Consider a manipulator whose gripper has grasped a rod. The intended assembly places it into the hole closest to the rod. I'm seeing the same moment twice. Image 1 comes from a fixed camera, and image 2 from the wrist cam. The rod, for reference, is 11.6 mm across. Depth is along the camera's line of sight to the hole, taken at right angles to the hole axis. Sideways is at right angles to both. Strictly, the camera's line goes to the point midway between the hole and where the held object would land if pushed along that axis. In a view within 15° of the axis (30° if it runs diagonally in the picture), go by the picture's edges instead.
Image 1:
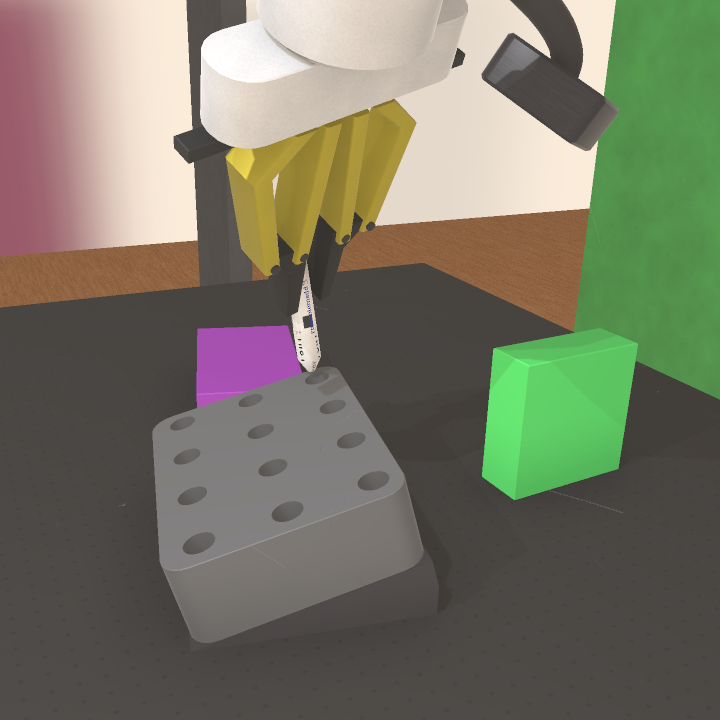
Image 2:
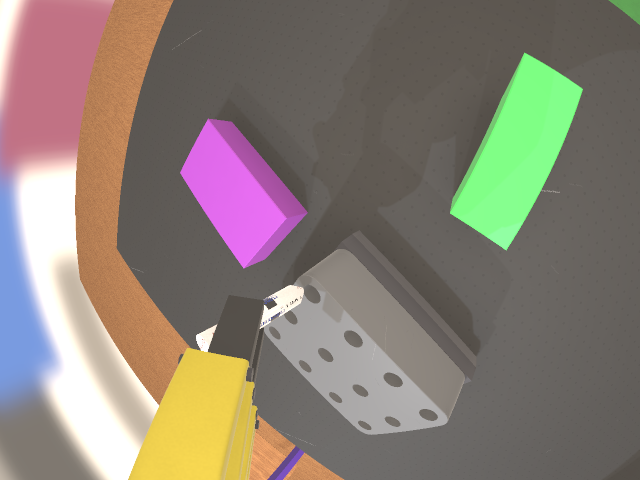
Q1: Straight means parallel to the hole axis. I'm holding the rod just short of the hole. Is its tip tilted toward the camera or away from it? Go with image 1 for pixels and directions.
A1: Toward the camera.

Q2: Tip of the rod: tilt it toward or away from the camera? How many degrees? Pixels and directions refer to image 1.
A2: Away, 4°

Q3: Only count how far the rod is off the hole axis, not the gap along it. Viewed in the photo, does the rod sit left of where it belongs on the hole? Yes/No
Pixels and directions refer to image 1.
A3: Yes

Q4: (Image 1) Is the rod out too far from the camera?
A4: Yes

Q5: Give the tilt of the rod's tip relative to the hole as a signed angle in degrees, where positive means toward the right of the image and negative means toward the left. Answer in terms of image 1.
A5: -7°

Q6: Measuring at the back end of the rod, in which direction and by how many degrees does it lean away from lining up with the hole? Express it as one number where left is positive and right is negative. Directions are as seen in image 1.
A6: -7°
